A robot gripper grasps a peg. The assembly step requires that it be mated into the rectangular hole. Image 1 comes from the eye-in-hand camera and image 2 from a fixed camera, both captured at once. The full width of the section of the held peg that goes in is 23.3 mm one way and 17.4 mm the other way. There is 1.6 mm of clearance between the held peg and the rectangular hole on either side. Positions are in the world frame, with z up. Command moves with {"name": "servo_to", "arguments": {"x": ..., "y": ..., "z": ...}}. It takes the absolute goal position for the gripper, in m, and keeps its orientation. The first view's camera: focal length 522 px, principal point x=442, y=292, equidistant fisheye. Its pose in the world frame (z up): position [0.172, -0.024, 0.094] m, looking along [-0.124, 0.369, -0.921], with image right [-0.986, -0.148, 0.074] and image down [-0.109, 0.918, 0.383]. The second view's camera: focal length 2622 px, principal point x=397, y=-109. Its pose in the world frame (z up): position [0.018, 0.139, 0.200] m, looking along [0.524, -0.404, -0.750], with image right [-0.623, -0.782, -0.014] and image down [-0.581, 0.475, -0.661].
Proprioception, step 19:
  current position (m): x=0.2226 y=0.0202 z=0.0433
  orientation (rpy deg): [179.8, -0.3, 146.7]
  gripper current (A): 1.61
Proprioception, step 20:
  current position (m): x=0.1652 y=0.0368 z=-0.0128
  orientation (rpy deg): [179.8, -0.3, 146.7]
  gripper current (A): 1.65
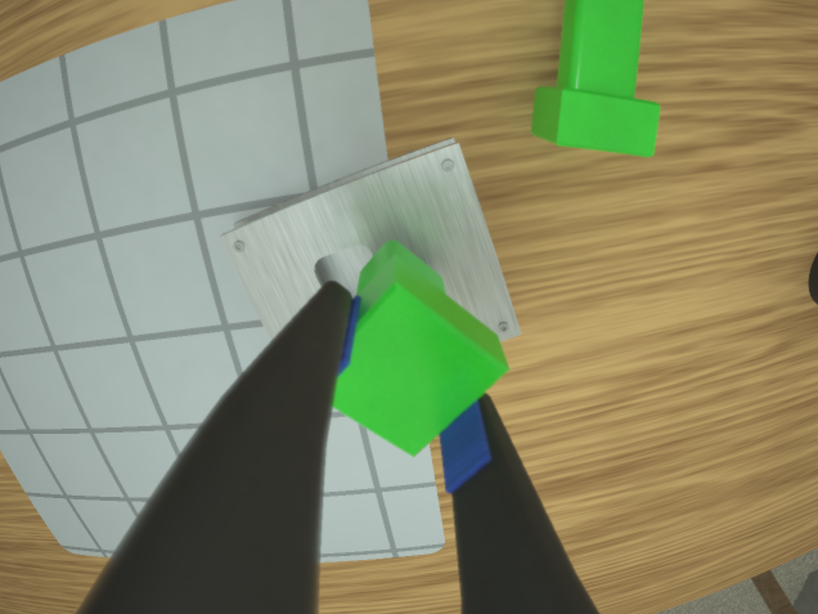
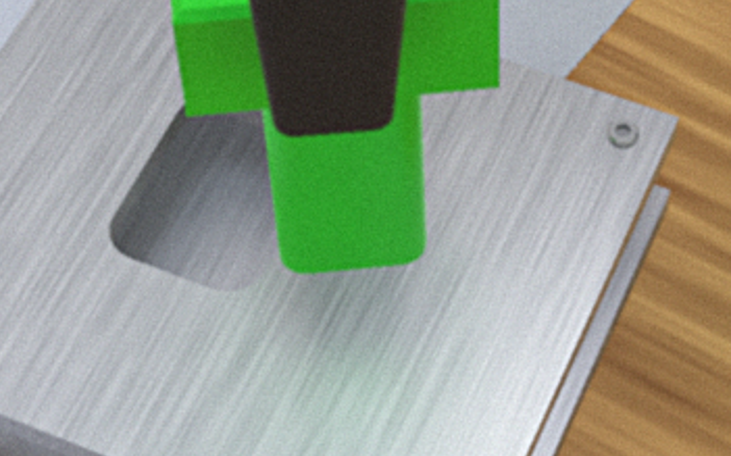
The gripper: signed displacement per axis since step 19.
x=-0.0574 y=0.0166 z=-0.0561

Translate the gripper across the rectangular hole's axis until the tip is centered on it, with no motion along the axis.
{"name": "servo_to", "arguments": {"x": 0.1806, "y": 0.0453, "z": -0.0128}}
